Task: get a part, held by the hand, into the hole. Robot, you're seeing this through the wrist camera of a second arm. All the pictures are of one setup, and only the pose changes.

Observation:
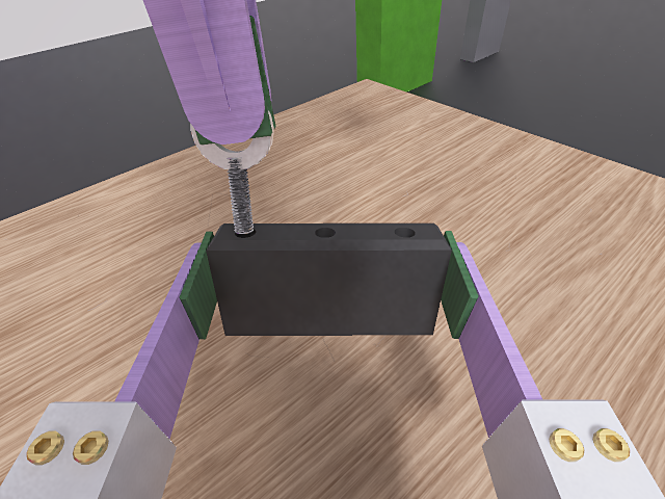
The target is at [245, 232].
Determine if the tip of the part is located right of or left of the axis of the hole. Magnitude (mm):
0 mm
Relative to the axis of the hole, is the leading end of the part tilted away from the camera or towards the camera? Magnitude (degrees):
towards, 7.6°
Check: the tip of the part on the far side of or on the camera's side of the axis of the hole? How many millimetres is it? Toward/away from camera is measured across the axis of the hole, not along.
0 mm
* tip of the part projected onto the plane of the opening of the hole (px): [244, 232]
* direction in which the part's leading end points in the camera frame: [0.00, 0.92, 0.40]
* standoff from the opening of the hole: 1 mm

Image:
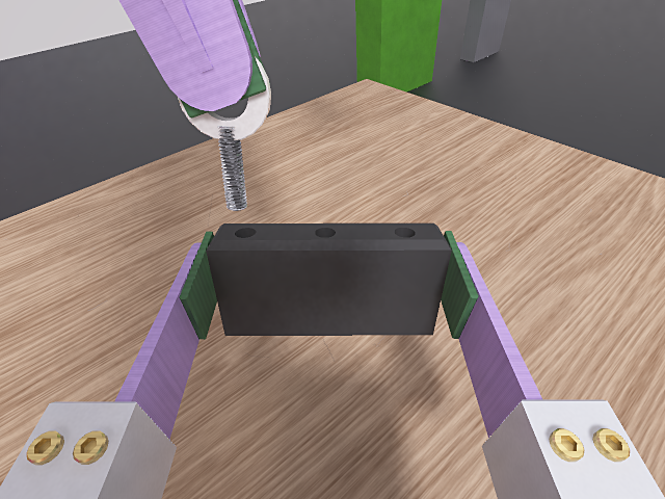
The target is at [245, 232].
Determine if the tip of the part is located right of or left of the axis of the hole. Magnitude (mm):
left, 1 mm
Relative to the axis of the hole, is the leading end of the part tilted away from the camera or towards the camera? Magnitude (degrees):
towards, 0.5°
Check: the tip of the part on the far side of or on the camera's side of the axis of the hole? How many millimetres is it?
camera's side, 4 mm
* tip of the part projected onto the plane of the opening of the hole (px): [242, 238]
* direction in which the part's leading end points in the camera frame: [-0.04, 0.86, 0.51]
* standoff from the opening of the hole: 11 mm

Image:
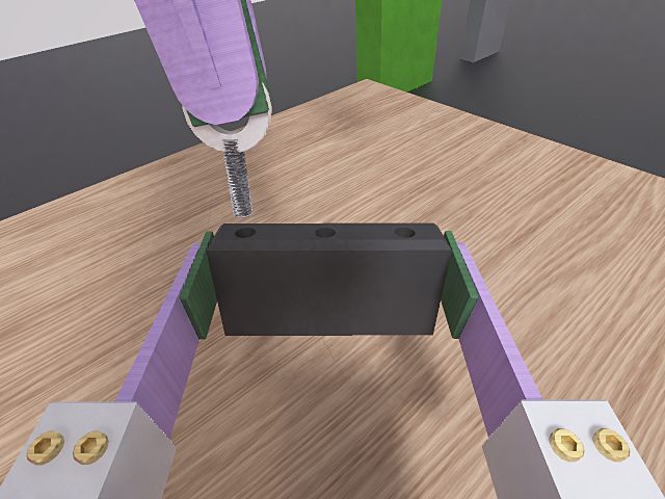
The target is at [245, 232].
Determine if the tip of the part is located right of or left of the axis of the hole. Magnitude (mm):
0 mm
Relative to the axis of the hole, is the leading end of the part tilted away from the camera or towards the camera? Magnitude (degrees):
0.0°
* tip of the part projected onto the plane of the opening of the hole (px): [245, 232]
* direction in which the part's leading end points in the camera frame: [0.00, 0.85, 0.52]
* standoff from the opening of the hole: 7 mm

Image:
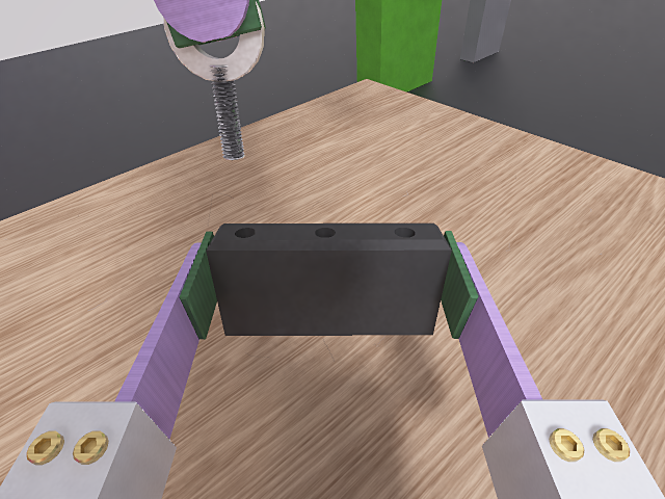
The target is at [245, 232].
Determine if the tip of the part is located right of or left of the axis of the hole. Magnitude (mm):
0 mm
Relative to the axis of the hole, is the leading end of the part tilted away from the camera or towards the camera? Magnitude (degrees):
0.0°
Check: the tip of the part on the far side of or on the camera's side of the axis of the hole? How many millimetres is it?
0 mm
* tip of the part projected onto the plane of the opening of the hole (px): [245, 232]
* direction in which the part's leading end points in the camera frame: [0.00, 0.85, 0.52]
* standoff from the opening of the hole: 24 mm

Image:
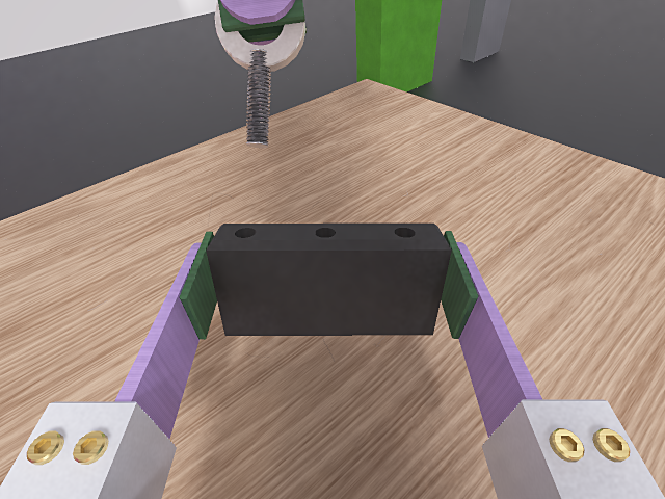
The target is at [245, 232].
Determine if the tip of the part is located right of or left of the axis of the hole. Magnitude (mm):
right, 6 mm
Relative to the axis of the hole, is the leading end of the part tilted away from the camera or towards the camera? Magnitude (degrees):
towards, 25.2°
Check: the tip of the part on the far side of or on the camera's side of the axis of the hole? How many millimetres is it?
camera's side, 7 mm
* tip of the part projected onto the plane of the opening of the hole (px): [267, 240]
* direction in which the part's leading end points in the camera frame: [-0.05, 0.99, 0.09]
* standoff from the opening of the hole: 29 mm

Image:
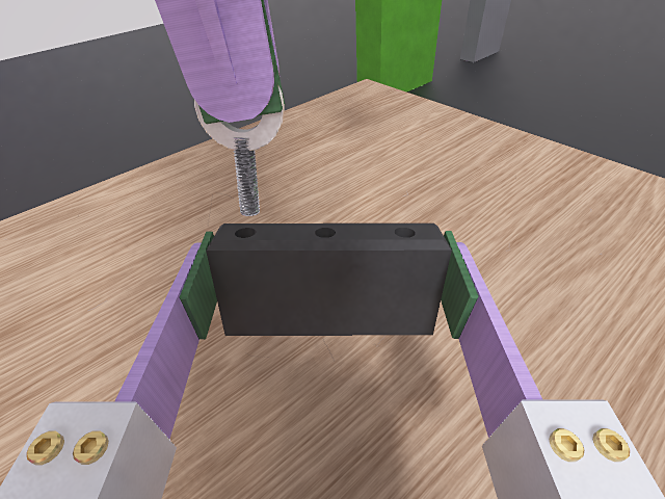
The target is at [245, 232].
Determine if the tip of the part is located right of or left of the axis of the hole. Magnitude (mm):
right, 2 mm
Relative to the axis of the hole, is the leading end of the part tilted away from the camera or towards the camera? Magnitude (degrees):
away, 0.8°
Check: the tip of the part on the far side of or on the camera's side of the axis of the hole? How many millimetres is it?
camera's side, 1 mm
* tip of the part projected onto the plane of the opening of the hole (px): [252, 232]
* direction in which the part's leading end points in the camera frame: [-0.04, 0.85, 0.53]
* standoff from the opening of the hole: 7 mm

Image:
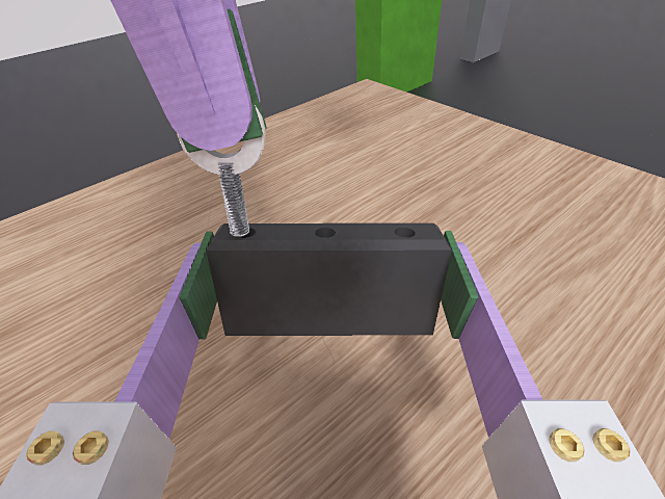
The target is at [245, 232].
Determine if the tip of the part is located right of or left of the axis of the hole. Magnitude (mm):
left, 2 mm
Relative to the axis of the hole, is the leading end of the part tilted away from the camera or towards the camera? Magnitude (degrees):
away, 1.6°
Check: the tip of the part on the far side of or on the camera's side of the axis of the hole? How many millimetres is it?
camera's side, 1 mm
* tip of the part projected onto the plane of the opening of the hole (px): [240, 234]
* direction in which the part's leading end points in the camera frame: [0.01, 0.83, 0.55]
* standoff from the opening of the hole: 1 mm

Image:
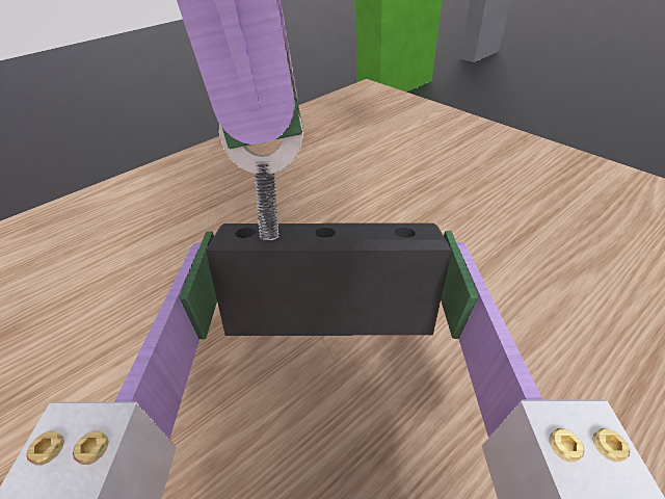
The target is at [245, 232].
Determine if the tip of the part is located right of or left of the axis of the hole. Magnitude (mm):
right, 7 mm
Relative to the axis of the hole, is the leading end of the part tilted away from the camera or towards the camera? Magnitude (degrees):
towards, 10.2°
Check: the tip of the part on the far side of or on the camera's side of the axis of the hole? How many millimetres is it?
camera's side, 6 mm
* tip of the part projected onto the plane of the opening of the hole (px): [269, 239]
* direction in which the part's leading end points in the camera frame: [0.00, 0.93, 0.36]
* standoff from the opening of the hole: 1 mm
